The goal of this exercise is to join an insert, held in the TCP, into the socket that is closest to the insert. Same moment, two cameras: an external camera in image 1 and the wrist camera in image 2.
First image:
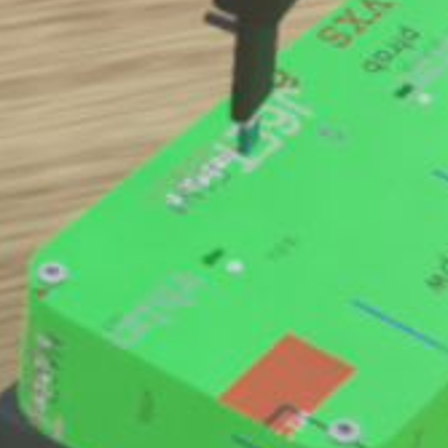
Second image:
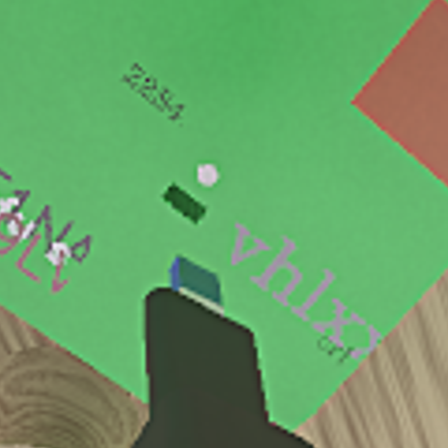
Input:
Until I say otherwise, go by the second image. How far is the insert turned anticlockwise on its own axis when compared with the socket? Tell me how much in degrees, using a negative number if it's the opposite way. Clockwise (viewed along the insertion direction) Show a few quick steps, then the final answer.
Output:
Across its tip, its midline runs from [173, 261] to [213, 282]
Matched to the socket, that would run from [174, 259] to [212, 284]
So it's rolled about 7° anticlockwise
Answer: 7
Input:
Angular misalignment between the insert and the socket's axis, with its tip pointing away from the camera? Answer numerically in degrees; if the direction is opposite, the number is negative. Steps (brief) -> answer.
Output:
If it were straight, the insert would be seen about 23° from end-on
It's seen about 27° from end-on
Its rear end leans 27 - 23 = 4° further from the camera, so its tip points nearer to the camera
Answer: -4
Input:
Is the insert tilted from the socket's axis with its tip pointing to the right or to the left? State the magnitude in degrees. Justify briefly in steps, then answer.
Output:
Tip at [193, 272]
20 mm back along its center line: [208, 397]
If it were straight, that would be at [182, 382]
The difference has a component of 27.3 px to the right
At about 13.46 px/mm, that's 27.3 / 13.46 = 2.0 mm
Its rear end leans asin(2.0 / 20) = 6° that way, so its tip points to the left
Answer: 6° left
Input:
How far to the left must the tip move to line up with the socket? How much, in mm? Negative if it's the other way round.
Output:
1.5
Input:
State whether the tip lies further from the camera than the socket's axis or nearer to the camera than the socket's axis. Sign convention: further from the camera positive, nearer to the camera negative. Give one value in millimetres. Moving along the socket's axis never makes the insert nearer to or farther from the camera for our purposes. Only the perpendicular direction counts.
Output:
-2.6
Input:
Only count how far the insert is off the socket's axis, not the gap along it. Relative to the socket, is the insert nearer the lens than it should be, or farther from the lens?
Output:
Nearer
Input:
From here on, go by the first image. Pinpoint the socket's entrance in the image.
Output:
[213, 256]
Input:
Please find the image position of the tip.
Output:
[247, 147]
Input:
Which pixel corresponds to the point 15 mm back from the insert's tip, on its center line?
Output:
[254, 70]
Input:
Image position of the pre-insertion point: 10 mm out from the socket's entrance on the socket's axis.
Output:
[220, 205]
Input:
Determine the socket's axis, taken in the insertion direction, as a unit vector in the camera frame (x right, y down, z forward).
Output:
[-0.08, 0.74, 0.67]
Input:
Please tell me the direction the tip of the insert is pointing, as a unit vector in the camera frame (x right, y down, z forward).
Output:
[-0.02, 0.67, 0.74]
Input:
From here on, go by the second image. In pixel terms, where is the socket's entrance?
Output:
[184, 204]
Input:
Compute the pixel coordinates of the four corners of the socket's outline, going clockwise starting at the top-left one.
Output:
[173, 183], [207, 210], [196, 224], [162, 198]
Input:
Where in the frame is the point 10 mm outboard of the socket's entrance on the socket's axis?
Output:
[180, 242]
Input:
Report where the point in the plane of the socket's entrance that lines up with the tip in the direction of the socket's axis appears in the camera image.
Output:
[202, 180]
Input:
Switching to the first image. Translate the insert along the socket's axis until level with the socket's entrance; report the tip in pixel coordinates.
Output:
[230, 265]
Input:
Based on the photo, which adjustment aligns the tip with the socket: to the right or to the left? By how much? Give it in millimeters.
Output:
2.7 mm left
